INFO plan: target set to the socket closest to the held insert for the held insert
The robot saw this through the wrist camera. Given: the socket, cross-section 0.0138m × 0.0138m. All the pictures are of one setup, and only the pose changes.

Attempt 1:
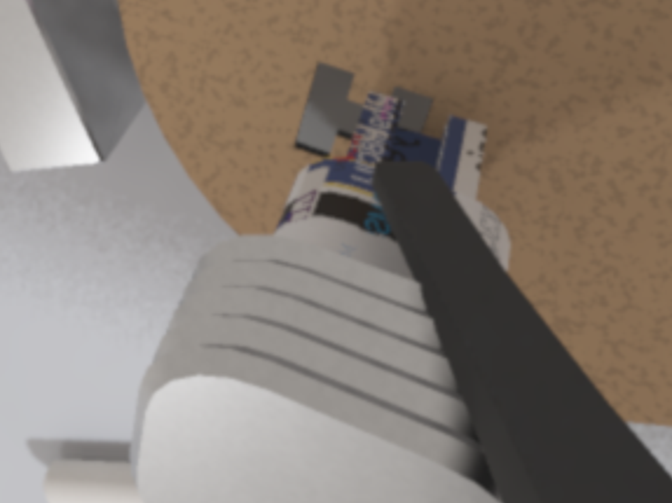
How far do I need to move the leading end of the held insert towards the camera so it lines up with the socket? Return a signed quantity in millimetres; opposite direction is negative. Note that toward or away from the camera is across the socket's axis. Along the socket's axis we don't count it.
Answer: 0.0
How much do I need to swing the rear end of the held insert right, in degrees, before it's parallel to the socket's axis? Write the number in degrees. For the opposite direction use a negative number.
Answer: 0
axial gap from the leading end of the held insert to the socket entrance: 1.5 mm

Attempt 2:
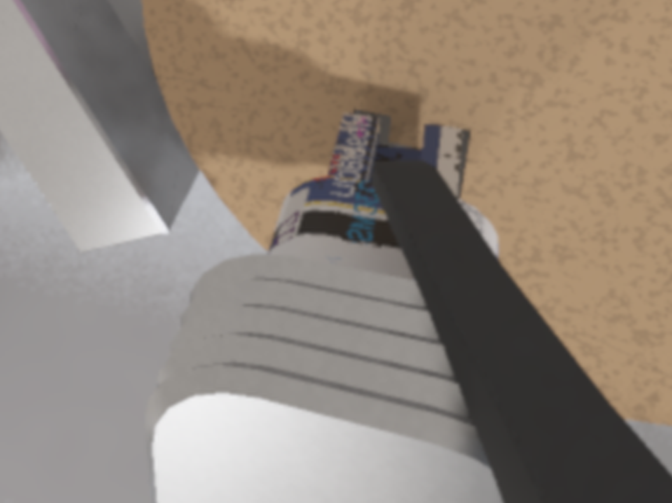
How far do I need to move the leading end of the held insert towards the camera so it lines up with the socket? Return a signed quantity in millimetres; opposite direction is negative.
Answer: -3.5
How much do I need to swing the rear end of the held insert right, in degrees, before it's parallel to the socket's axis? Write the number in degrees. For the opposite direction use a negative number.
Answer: -2
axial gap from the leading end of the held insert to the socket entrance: 5.1 mm

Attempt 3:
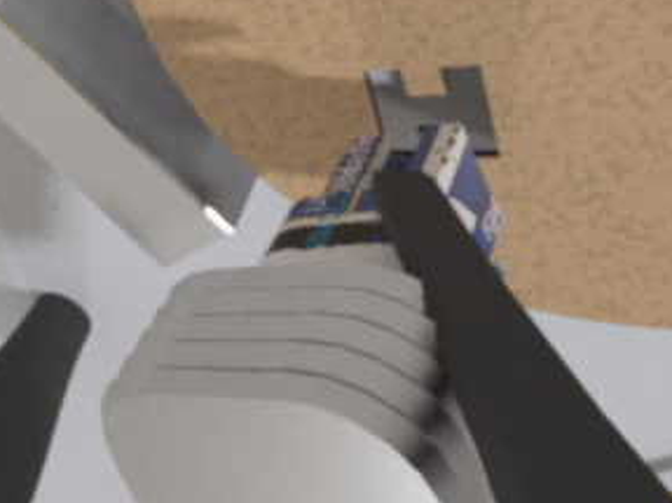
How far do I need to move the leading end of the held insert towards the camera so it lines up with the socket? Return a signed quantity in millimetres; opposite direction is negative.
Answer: 3.1
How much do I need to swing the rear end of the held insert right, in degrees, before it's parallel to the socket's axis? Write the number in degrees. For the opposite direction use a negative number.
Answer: 6
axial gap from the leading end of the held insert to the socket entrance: 7.7 mm

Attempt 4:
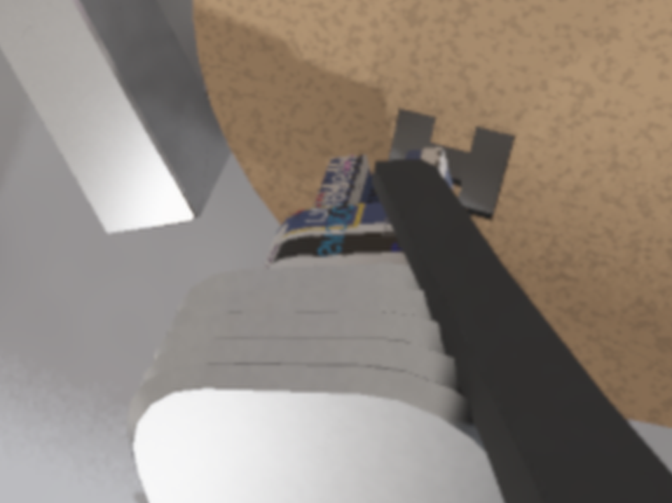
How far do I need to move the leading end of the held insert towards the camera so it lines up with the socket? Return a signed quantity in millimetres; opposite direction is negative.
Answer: 0.2
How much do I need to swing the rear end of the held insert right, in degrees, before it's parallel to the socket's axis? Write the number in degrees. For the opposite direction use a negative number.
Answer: 0
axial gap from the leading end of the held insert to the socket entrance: 8.9 mm

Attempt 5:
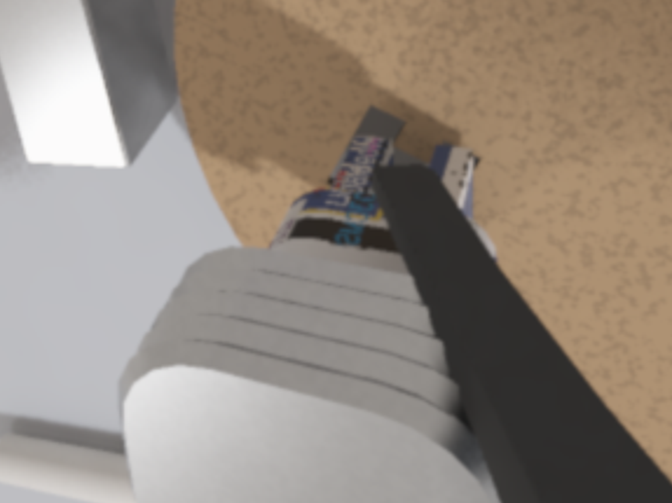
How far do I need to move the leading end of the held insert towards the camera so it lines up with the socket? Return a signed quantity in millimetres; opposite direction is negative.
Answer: 0.6
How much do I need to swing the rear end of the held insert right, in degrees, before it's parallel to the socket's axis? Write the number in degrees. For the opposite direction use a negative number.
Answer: 2
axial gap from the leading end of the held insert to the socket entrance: 1.5 mm
